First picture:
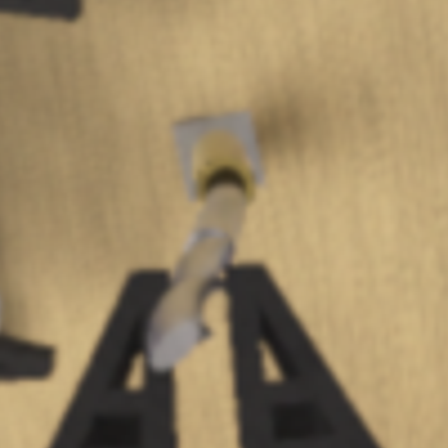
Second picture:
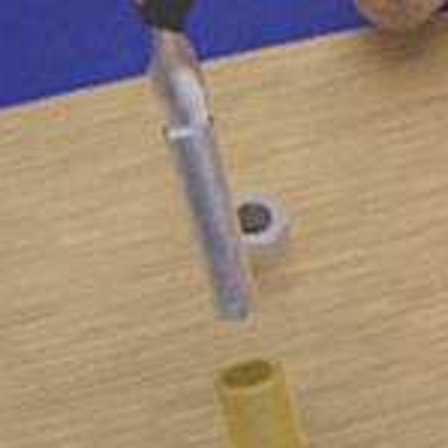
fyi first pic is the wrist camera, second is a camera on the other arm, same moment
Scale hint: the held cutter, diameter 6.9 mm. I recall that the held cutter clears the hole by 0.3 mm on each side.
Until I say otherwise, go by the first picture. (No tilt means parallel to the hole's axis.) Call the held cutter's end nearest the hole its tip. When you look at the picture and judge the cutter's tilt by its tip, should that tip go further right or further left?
The tip should go further left.
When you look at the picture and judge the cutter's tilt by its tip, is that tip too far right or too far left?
The tip is too far right.
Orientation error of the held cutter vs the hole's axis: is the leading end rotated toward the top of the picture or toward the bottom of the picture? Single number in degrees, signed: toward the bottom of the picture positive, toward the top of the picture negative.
0
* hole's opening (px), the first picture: (225, 187)
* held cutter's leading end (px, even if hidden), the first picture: (226, 204)
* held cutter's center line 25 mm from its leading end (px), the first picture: (211, 246)
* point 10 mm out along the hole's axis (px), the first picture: (228, 200)
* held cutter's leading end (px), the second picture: (235, 311)
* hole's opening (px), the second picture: (248, 373)
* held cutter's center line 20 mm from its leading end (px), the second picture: (202, 183)
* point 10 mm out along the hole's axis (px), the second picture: (232, 311)
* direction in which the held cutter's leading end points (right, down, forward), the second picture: [0.19, 0.89, 0.42]
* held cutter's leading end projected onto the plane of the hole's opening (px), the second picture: (252, 373)
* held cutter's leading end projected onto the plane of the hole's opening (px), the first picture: (223, 190)
